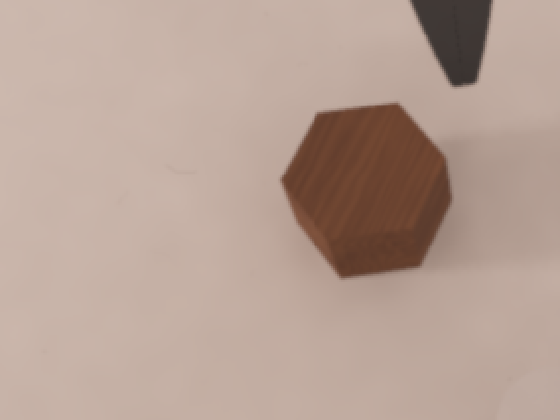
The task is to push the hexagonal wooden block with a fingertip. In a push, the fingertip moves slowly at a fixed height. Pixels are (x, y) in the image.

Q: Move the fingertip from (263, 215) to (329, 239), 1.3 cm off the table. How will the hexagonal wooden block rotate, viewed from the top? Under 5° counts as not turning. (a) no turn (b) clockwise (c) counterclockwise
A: c
